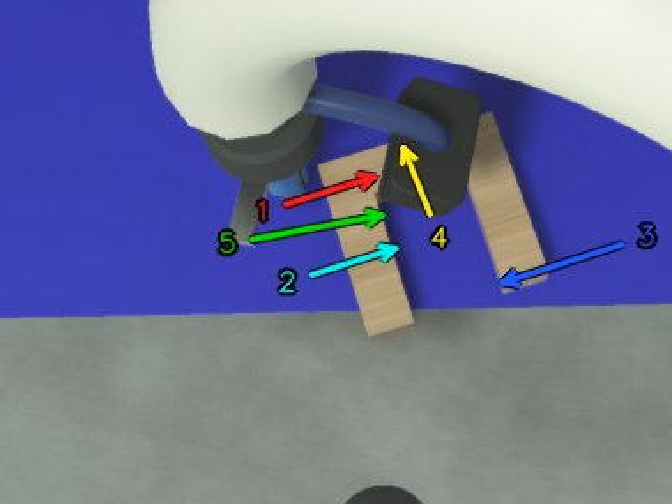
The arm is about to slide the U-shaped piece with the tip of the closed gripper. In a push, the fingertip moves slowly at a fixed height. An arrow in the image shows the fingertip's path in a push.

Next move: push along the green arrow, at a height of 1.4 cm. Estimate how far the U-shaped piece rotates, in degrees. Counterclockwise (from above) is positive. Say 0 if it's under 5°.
0
